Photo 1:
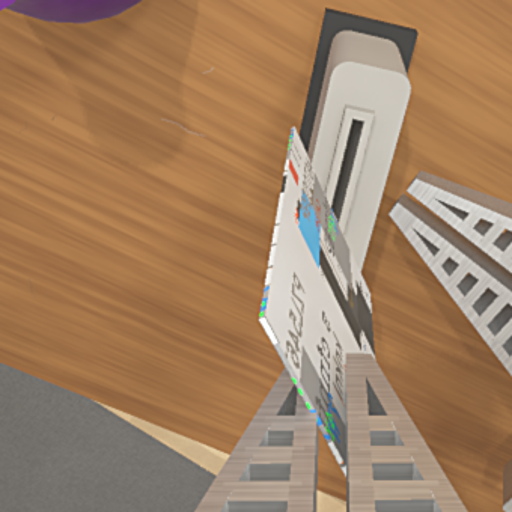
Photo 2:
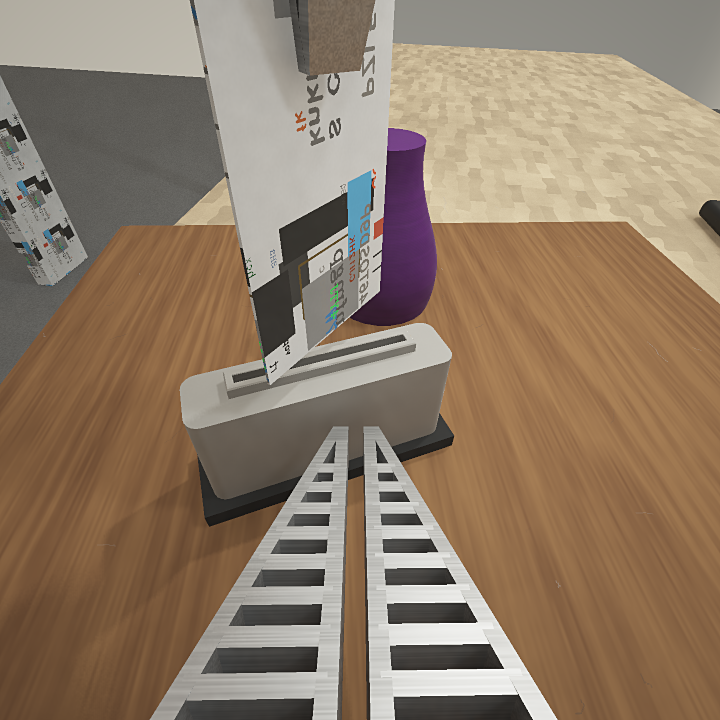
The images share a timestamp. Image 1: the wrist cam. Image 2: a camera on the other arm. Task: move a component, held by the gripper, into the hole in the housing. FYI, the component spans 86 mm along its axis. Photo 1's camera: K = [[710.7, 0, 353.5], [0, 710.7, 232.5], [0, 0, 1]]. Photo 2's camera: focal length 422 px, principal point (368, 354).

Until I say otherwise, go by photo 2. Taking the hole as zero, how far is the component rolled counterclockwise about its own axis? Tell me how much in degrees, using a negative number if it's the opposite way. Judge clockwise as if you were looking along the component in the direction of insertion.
35

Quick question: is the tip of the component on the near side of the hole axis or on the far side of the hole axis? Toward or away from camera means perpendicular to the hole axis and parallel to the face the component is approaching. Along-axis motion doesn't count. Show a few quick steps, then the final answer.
Photo 2: tip at (330, 332), hole at (323, 356)
Photo 1: tip at (333, 215), hole at (335, 213)
Let g be the gap along the axis, d the offset away from photo 2's camera, and s the offset to the right in photo 2
s ≈ 2.6 mm
In photo 2 it looks 7.4 mm out along the axis: 0.73 g + 0.69 d - 0.01 s = 7.4
In photo 1 it looks -0.6 mm across the axis (right is positive): -0.89 d + 0.46 s = -0.6
Solving: g = 8.3 mm, d = 2.0 mm
Final answer: far side

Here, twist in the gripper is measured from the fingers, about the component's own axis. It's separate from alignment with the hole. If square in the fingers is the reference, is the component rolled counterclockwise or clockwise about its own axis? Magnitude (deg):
counterclockwise, 22°

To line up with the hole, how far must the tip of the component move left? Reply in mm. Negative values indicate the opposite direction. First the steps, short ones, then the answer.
Tip at (330, 332), hole at (323, 356)
Gap along the axis ≈ 8.2 mm
Pushed straight in, it lands at (331, 351)
Its miss has a component of 8.3 px right
Scale that way ≈ 3.16 px/mm
Offset = 8.3 / 3.16 = 2.6 mm
Final answer: 2.6

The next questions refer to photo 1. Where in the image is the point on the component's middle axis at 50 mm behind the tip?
(332, 320)

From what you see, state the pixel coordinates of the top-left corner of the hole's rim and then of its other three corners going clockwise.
(352, 119), (364, 121), (320, 296), (309, 294)

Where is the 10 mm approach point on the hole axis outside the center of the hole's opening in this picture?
(335, 229)

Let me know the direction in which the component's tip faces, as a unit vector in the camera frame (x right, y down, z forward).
[-0.02, -0.46, 0.89]

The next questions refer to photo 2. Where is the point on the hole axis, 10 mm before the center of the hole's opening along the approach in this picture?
(322, 332)

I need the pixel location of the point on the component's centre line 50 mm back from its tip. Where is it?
(322, 162)

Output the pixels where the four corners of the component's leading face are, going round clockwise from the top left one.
(271, 381), (375, 292), (377, 293), (273, 382)

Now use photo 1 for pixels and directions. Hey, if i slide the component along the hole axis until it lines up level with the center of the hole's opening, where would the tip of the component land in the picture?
(333, 202)
